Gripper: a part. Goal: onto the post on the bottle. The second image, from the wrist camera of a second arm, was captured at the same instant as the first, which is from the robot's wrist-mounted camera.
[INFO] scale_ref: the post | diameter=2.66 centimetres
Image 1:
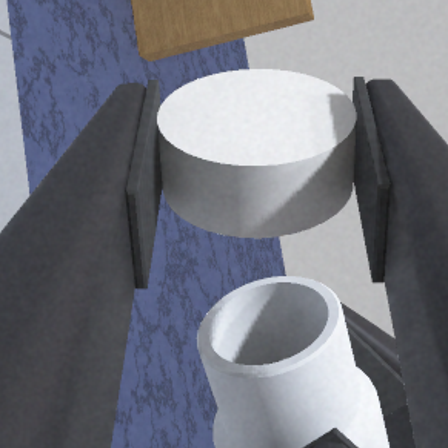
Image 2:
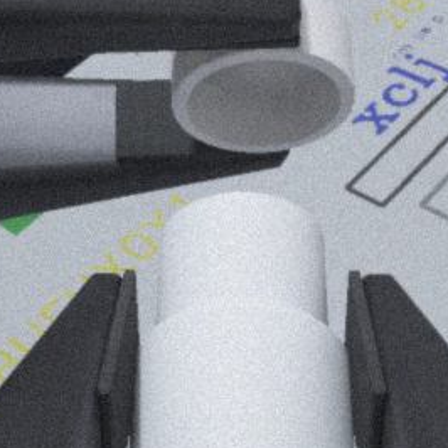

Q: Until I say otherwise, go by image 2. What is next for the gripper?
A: Tilt the part's rear end 2.2° right and 12.0° away from the camera, pivoting on its leading end. Move the part 4 mm left and 4 mm away from the camera. Then guide it straight on.
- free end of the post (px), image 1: [268, 321]
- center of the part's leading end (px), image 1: [258, 182]
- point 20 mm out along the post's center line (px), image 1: [242, 230]
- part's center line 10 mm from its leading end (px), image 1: [257, 130]
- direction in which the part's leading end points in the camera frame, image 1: [0.00, 0.87, 0.49]
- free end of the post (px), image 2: [242, 242]
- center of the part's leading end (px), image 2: [263, 106]
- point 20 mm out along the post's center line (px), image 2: [242, 150]
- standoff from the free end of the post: 26 mm
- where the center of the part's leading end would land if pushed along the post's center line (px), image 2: [265, 226]
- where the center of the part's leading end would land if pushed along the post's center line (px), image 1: [291, 303]
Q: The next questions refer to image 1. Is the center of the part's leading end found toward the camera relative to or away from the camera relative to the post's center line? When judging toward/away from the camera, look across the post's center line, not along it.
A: away
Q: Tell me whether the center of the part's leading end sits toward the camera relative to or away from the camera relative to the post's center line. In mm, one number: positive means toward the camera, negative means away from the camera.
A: -3
